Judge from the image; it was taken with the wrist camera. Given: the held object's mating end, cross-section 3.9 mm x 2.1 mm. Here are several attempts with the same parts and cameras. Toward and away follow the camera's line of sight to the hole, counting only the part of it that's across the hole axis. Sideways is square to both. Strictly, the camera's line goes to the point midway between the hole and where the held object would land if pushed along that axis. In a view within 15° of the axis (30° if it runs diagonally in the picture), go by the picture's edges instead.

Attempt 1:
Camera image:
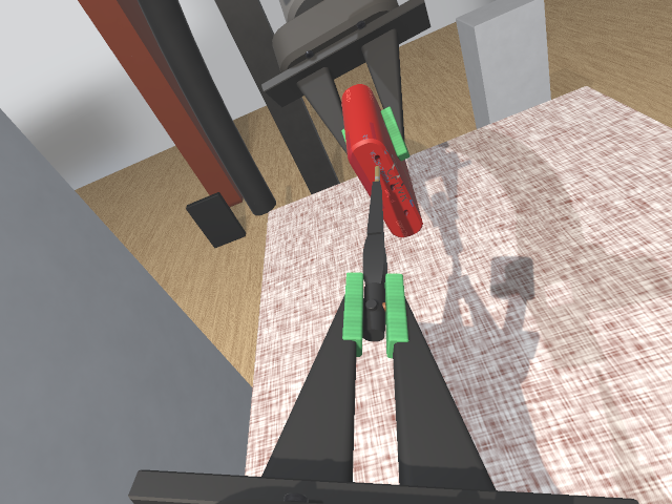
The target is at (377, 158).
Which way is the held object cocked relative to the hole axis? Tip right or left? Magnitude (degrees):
right, 7°

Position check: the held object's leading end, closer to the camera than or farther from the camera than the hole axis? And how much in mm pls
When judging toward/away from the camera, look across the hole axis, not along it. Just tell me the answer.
farther, 2 mm

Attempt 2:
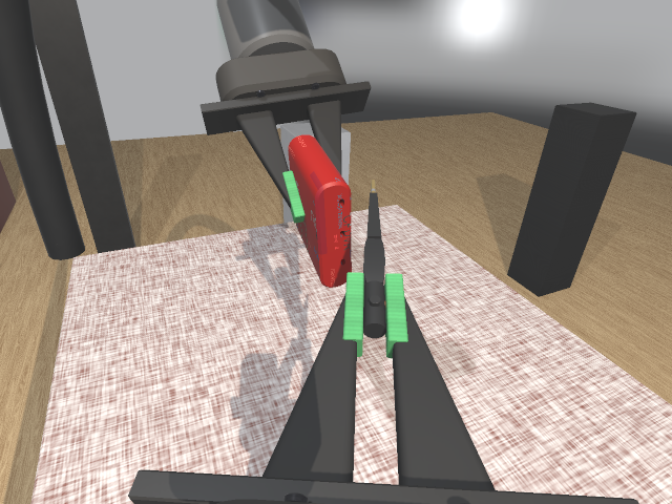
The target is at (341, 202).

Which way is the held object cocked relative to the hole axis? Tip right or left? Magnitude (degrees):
right, 19°

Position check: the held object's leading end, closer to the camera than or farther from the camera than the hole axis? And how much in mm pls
closer, 1 mm

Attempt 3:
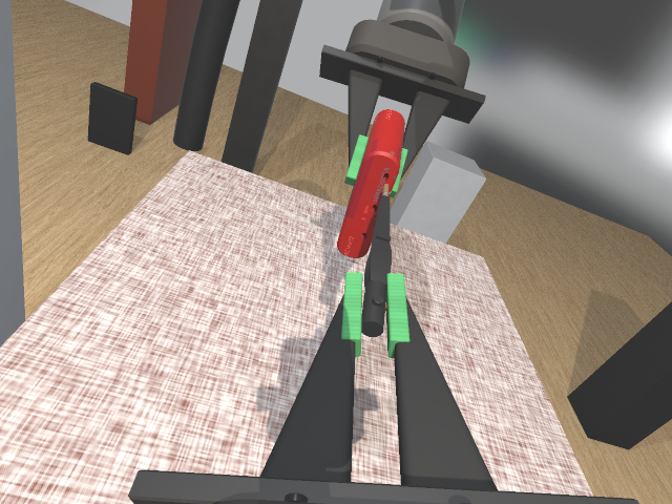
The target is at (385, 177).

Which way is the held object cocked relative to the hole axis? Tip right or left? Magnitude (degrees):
left, 2°

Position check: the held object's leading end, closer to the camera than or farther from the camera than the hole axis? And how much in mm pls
farther, 1 mm

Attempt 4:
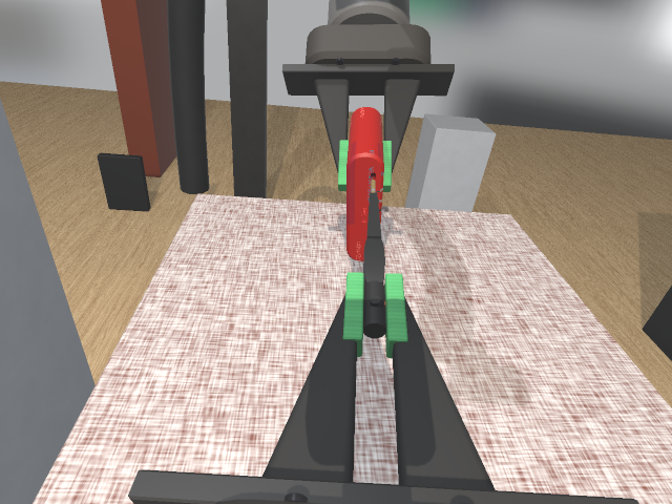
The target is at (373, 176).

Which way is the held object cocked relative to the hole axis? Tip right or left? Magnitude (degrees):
0°

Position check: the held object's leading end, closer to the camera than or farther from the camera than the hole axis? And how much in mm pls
0 mm

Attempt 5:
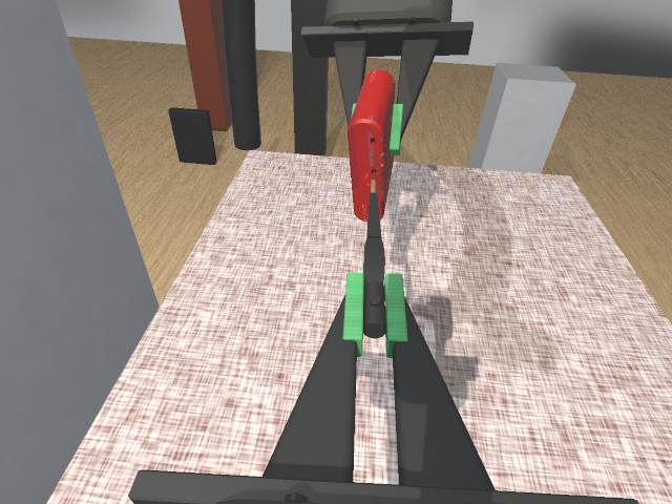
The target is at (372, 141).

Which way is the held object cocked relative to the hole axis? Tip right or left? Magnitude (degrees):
left, 7°

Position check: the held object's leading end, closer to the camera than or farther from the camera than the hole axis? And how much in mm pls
farther, 5 mm

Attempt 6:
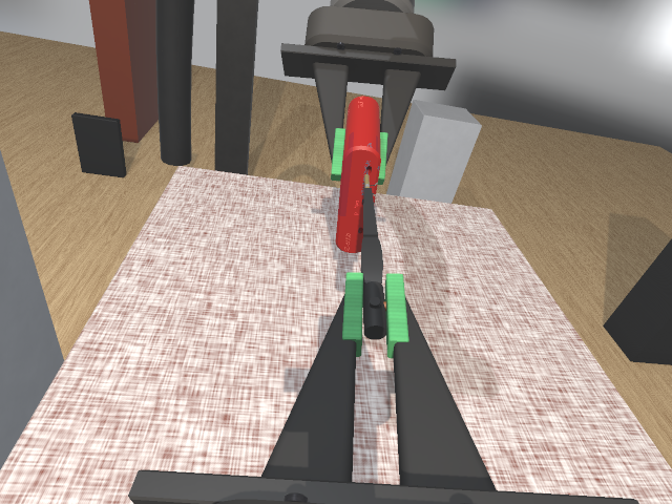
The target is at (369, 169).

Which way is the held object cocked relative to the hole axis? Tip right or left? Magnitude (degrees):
left, 2°

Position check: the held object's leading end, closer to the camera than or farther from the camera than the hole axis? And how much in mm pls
farther, 1 mm

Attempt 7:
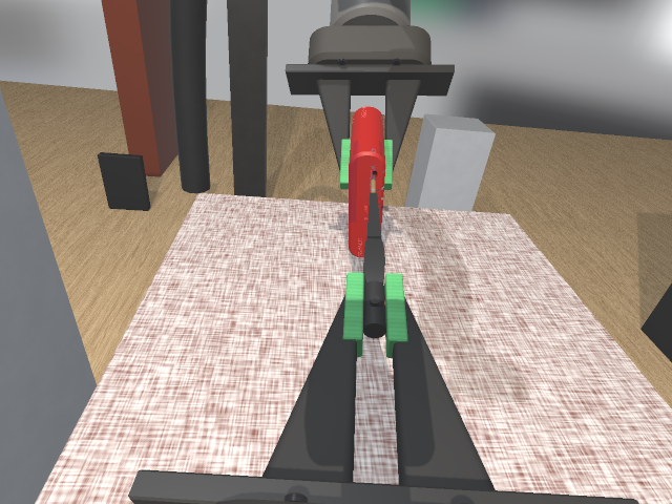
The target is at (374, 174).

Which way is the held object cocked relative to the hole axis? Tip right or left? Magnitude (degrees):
0°

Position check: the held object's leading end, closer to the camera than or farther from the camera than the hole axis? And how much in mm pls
closer, 2 mm

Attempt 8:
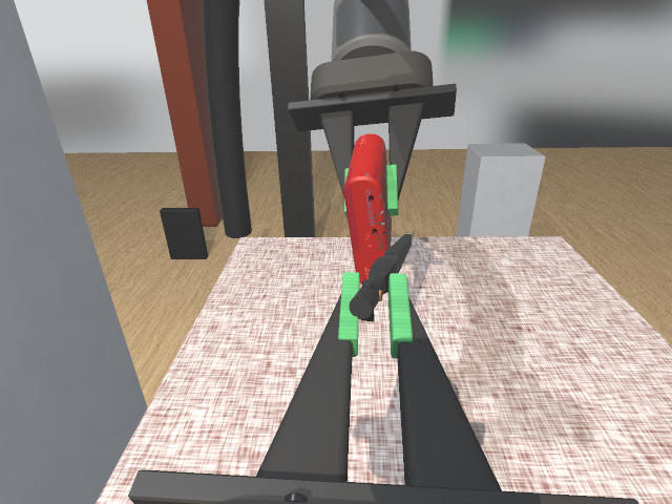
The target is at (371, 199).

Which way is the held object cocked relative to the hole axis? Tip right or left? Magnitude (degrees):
right, 12°

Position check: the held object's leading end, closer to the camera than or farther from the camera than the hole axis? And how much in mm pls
farther, 18 mm
